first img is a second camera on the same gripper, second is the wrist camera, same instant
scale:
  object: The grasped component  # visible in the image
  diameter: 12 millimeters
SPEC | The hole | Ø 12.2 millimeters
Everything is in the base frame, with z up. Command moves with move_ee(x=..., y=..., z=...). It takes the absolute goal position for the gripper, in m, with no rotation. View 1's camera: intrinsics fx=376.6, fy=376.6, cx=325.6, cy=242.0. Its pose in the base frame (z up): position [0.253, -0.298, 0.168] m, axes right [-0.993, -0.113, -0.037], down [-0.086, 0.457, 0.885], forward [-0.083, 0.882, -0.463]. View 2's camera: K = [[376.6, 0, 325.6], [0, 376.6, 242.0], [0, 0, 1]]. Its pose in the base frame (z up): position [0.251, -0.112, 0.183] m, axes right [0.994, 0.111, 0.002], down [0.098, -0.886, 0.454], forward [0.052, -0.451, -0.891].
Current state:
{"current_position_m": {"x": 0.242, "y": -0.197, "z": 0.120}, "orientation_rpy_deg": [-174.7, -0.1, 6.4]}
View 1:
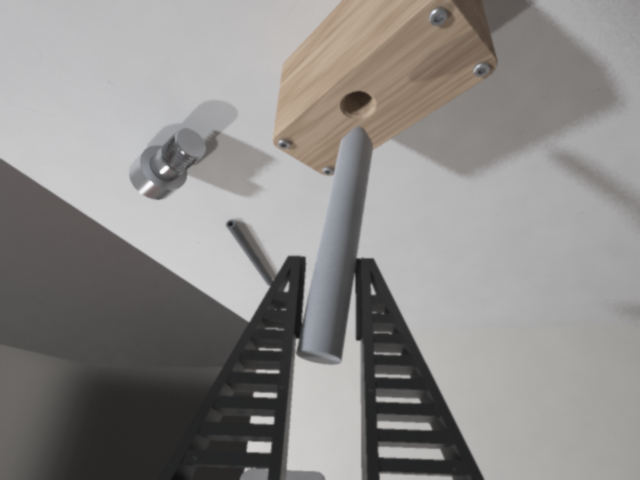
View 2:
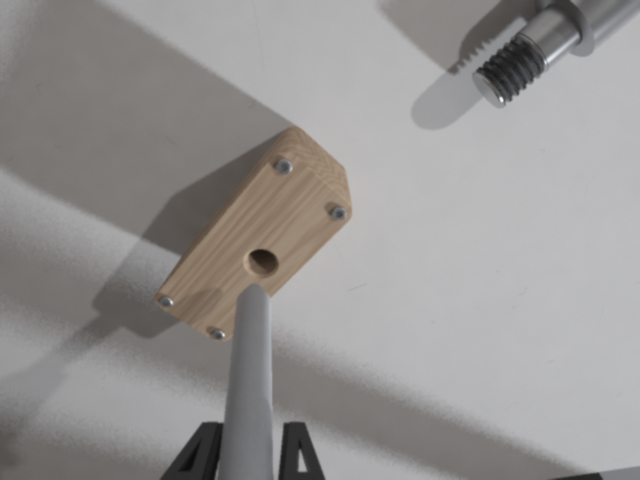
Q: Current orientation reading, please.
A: [-174.7, -0.1, 6.4]

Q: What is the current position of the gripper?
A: {"x": 0.242, "y": -0.197, "z": 0.120}

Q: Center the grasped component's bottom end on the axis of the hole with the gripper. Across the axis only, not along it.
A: move_ee(x=0.242, y=-0.195, z=0.120)

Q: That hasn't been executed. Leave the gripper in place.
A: move_ee(x=0.242, y=-0.197, z=0.120)
